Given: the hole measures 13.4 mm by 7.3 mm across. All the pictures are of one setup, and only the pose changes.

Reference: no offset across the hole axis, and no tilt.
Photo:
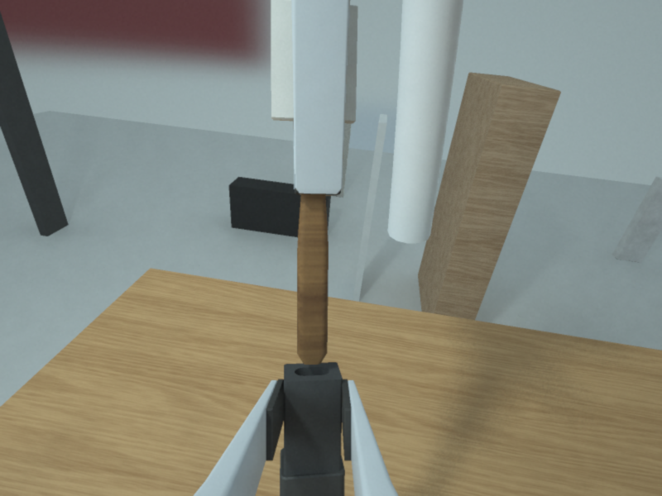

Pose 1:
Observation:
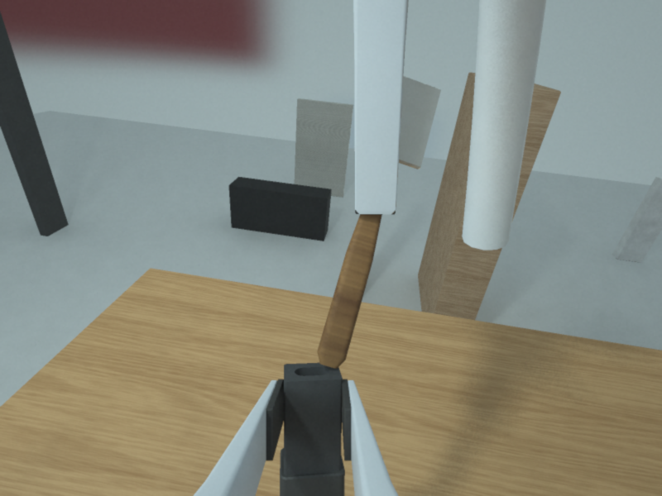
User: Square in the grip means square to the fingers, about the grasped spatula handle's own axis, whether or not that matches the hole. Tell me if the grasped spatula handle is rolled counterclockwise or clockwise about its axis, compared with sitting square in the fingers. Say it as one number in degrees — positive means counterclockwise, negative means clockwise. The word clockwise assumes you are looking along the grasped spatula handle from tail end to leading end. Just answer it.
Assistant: 9
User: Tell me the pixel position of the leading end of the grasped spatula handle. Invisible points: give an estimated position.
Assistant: (328, 365)

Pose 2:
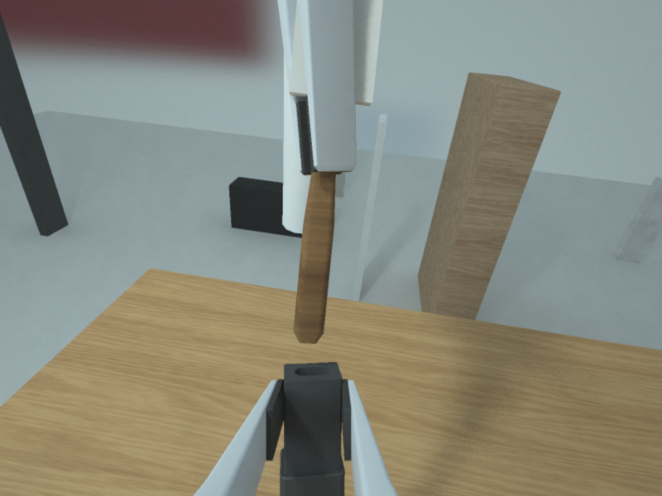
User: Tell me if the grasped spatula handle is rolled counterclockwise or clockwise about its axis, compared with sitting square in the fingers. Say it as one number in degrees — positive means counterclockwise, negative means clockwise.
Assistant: -23
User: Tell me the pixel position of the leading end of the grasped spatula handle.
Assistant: (307, 341)

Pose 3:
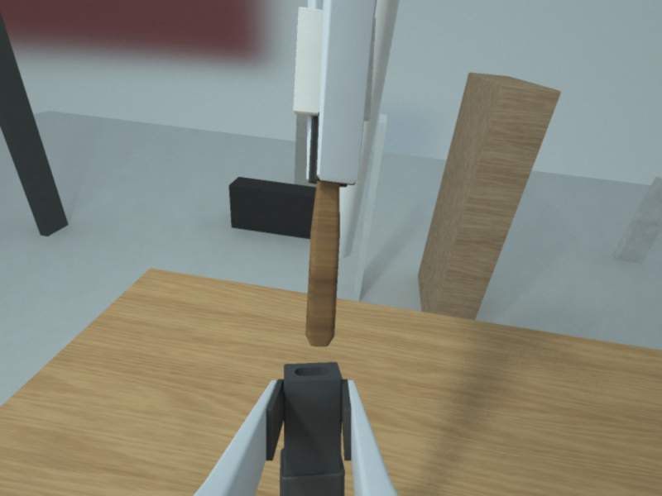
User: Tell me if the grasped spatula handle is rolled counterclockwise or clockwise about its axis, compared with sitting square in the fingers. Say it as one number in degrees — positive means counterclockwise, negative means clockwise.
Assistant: -15
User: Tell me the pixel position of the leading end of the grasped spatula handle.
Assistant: (319, 345)

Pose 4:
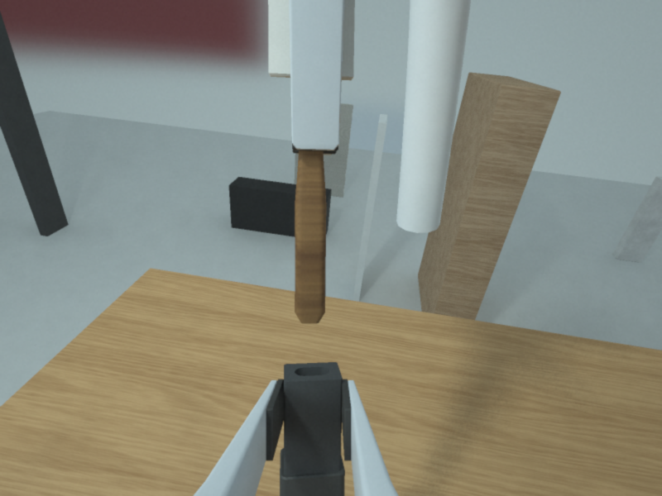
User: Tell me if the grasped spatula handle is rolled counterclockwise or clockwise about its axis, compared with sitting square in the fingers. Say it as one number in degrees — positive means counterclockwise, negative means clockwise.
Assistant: 0
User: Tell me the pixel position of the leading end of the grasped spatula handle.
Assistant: (310, 322)

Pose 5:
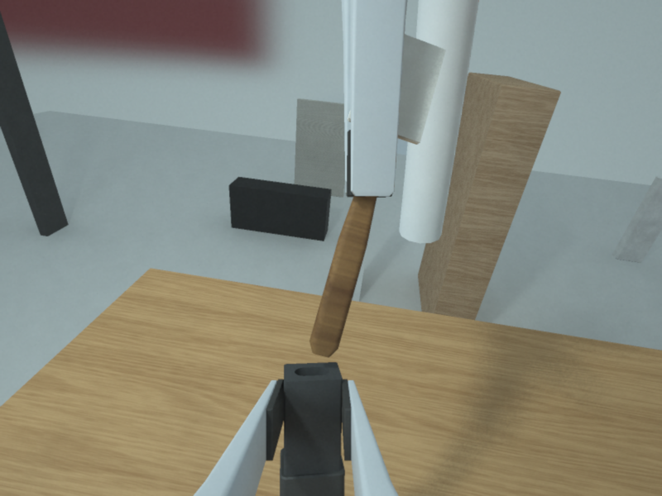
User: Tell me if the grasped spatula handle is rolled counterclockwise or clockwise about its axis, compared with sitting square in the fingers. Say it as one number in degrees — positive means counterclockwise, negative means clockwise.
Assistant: -1
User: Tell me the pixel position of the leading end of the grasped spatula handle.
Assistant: (321, 354)

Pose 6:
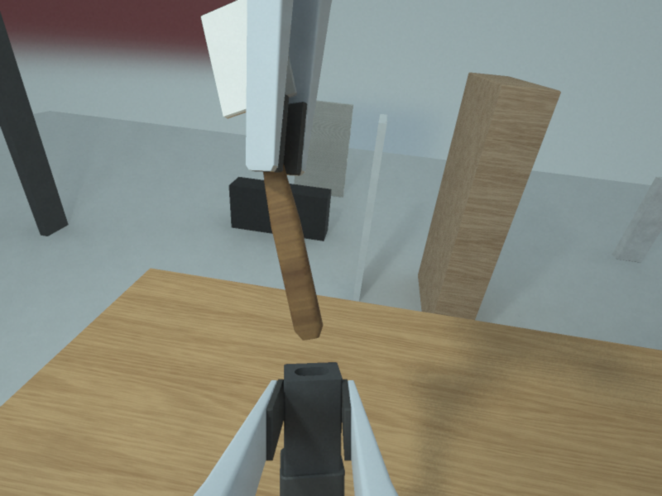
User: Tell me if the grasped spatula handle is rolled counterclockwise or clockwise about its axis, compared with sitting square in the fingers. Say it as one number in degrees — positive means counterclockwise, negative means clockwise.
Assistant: 26
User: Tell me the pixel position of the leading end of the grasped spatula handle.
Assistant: (310, 338)
